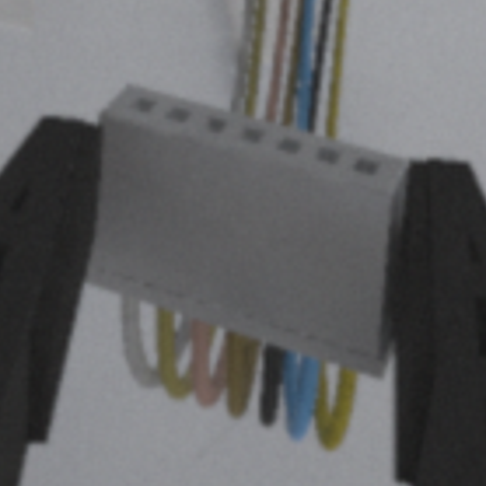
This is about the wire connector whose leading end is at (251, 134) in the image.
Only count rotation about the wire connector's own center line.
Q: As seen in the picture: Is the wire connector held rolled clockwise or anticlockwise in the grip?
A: clockwise
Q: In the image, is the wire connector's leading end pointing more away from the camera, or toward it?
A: toward
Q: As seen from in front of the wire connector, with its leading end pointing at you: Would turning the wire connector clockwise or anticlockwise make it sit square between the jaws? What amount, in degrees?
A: 18 deg anticlockwise
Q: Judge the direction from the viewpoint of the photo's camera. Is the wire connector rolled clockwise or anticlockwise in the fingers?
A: clockwise
